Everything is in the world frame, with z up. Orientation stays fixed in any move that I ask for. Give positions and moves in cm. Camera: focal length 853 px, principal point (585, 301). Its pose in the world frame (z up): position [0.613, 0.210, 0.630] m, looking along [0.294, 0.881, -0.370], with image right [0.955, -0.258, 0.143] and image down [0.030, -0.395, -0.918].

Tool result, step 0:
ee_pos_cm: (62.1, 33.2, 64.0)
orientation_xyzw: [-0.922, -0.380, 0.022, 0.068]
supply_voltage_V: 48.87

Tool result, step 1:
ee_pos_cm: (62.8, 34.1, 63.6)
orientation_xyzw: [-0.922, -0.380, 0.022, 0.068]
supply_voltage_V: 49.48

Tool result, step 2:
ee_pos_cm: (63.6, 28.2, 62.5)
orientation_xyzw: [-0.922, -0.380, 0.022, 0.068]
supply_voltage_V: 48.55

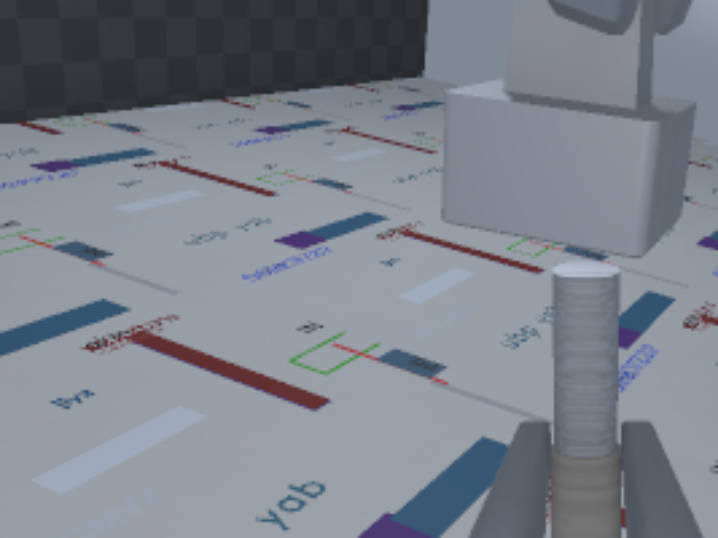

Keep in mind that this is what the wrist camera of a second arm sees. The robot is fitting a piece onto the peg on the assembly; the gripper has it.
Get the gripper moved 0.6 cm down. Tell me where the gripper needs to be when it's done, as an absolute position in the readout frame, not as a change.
(63.6, 28.2, 61.9)
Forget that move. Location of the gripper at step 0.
(62.1, 33.2, 64.0)
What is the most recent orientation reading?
[-0.922, -0.380, 0.022, 0.068]
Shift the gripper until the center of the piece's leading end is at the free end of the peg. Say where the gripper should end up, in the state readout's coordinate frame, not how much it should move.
(64.5, 30.3, 61.2)
